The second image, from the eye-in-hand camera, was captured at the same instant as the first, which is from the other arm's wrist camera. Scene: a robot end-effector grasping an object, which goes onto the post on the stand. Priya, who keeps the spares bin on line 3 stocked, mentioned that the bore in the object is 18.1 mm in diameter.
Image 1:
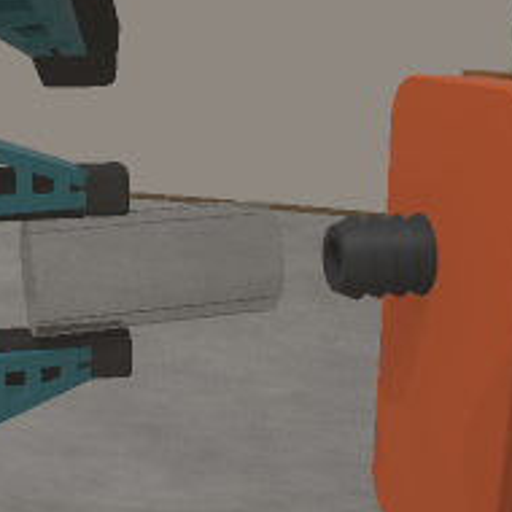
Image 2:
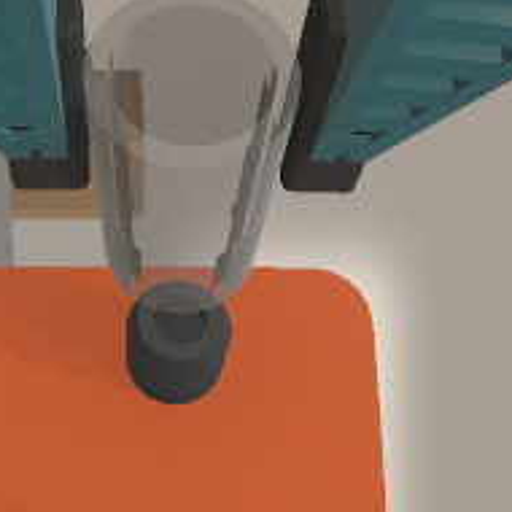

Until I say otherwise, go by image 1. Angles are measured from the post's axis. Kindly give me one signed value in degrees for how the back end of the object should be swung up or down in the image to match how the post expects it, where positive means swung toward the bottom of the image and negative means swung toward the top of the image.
-2°
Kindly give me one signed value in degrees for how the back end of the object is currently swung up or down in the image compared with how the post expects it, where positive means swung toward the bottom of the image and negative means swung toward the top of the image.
+2°
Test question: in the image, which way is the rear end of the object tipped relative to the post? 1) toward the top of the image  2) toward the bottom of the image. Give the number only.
2
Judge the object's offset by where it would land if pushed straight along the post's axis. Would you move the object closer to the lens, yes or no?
Yes
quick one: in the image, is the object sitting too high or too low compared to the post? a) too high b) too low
a
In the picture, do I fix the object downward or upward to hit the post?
Fix it downward in the picture.
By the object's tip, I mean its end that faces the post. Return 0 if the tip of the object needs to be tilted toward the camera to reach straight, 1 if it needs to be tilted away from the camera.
0
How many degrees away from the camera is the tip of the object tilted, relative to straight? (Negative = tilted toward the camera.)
4°
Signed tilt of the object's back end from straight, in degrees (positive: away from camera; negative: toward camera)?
-4°
